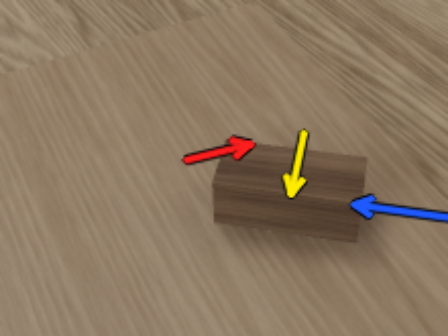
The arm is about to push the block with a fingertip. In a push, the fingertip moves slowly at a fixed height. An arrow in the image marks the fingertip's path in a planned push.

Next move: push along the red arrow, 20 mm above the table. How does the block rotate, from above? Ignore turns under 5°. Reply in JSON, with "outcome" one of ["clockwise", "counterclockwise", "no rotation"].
{"outcome": "clockwise"}
